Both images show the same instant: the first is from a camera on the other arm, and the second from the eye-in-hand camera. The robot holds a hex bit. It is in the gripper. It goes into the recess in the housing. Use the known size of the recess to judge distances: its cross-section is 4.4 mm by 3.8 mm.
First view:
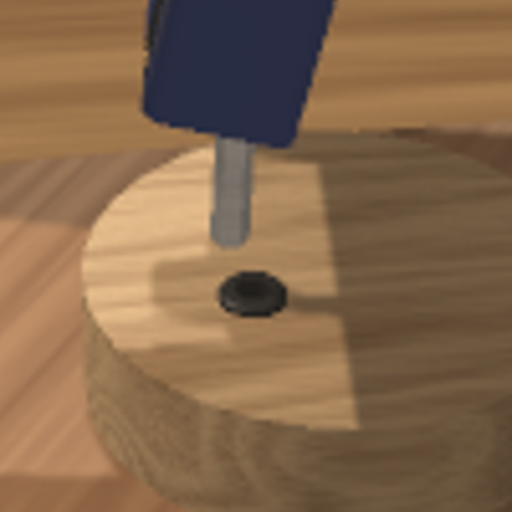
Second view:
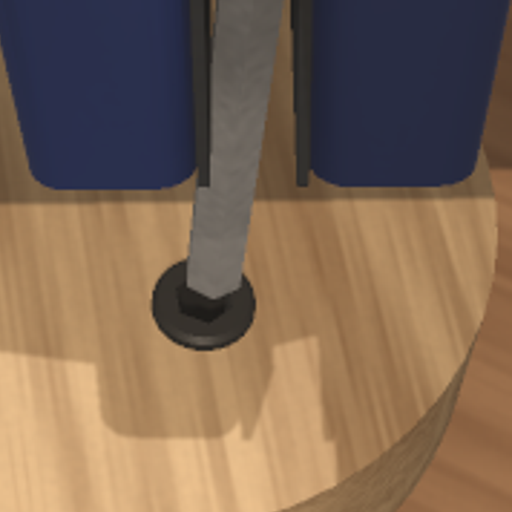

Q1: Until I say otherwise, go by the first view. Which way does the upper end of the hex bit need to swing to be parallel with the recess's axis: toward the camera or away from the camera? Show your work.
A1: If it were straight, the hex bit would be seen about 55° from end-on
It's seen about 53° from end-on
Its upper end leans 55 - 53 = 2° toward the camera, so its leading end points away from the camera
=> away
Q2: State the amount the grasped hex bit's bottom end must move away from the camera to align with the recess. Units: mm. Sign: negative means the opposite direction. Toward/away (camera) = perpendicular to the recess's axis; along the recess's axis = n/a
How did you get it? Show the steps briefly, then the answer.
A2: The first view: leading end at (229, 238), recess at (252, 288)
The second view: leading end at (213, 276), recess at (204, 297)
Let g be the gap along the axis, d the offset away from the first view's camera, and s the offset to the right in the first view
s ≈ -2.6 mm
In the first view it looks 5.2 mm out along the axis: 0.81 g + 0.59 d = 5.2
In the second view it looks 0.5 mm across the axis (right is positive): -1.0 d - 0.05 s = 0.5
Solving: g = 6.7 mm, d = -0.4 mm
=> 0.4
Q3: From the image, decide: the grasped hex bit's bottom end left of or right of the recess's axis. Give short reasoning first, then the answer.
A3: Leading end at (229, 238), recess at (252, 288)
Gap along the axis ≈ 6.8 mm
Pushed straight in, it lands at (228, 290)
Its miss has a component of 24.0 px left
Scale that way ≈ 9.33 px/mm
Offset = 24.0 / 9.33 = 2.6 mm
=> left
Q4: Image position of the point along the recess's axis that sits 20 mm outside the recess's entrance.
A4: (255, 132)
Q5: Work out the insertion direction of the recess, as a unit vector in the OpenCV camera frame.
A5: [0.05, 0.70, 0.71]
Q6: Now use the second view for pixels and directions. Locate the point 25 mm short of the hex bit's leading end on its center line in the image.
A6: (246, 25)
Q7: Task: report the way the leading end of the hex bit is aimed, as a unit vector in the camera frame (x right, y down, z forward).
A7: [-0.10, 0.53, 0.84]
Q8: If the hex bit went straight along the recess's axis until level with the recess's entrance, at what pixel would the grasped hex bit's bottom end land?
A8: (208, 328)
